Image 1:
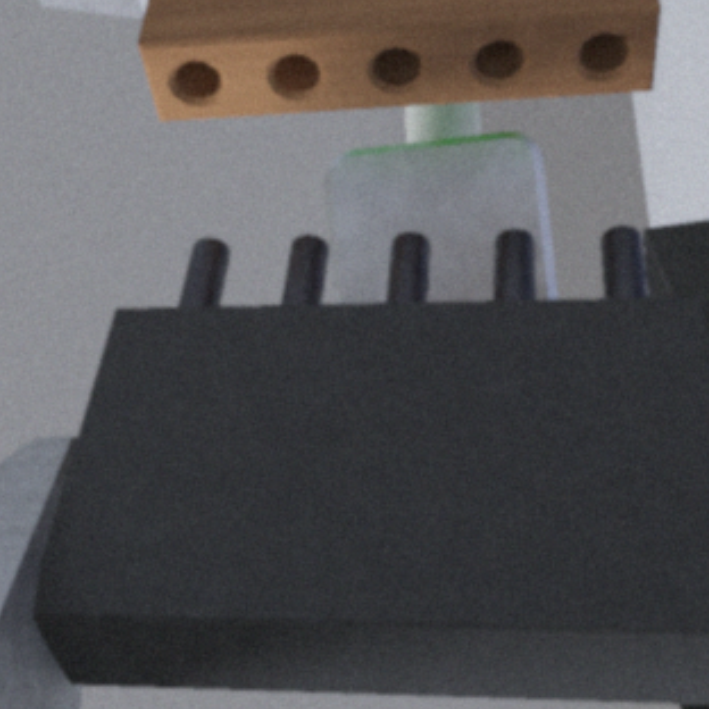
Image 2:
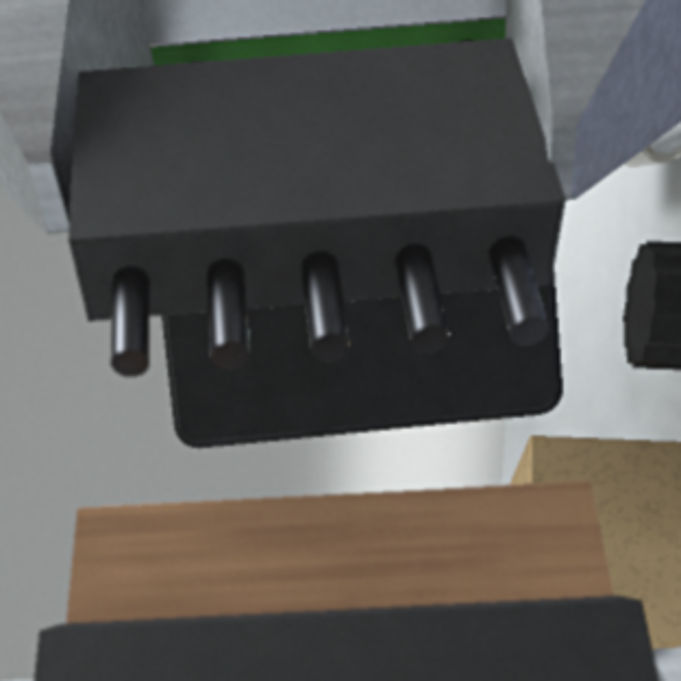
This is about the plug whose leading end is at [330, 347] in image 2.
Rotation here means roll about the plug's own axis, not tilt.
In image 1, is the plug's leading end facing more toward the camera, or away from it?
away

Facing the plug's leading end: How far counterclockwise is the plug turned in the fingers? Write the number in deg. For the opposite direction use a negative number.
-4.0

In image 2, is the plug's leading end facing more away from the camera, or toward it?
toward
